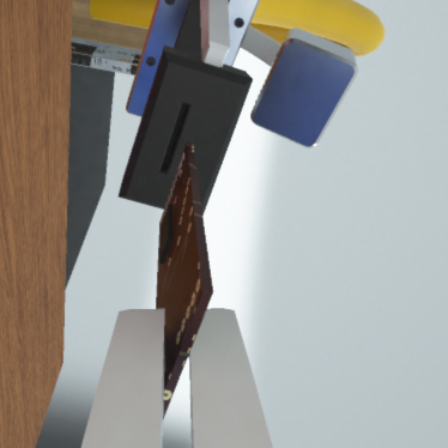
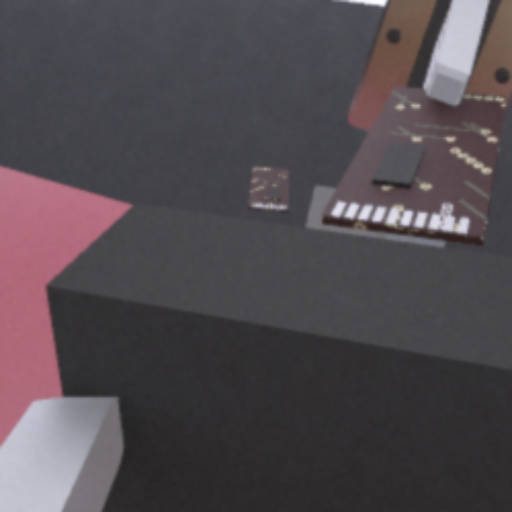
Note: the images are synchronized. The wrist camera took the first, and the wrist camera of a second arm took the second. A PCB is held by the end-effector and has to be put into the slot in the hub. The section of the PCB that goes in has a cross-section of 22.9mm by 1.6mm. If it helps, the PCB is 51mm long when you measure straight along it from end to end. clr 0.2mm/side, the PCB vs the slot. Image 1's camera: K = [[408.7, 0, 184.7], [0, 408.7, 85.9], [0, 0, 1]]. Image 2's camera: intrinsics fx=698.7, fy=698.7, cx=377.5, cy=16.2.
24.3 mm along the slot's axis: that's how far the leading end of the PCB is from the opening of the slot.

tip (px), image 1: [175, 183]
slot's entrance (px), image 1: [174, 139]
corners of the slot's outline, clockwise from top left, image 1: [182, 103], [189, 105], [166, 173], [160, 171]
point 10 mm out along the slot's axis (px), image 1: [174, 151]
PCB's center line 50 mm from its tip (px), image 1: [180, 356]
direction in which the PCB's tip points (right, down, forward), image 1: [-0.03, -0.24, 0.97]
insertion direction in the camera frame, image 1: [-0.04, -0.23, 0.97]
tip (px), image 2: [399, 231]
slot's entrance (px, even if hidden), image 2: [376, 370]
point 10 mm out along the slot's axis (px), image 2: [397, 308]
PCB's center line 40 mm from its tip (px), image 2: [442, 115]
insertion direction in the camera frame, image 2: [-0.24, 0.27, -0.93]
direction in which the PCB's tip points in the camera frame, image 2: [-0.23, 0.27, -0.93]
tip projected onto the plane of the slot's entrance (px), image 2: [351, 357]
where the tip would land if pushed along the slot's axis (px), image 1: [174, 148]

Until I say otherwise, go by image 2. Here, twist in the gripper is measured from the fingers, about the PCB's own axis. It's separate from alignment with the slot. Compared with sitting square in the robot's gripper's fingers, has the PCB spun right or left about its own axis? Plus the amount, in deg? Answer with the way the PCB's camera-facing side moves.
left, 18°

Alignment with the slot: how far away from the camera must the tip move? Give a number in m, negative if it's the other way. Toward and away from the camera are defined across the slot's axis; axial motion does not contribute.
0.0002

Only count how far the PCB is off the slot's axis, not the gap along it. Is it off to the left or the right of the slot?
left

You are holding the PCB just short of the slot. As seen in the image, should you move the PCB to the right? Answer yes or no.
Yes

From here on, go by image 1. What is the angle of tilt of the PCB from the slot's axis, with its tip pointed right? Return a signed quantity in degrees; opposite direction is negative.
0

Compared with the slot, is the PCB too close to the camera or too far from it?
Too far

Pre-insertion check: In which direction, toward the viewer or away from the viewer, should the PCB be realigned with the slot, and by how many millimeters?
Toward the viewer, 3.0 mm
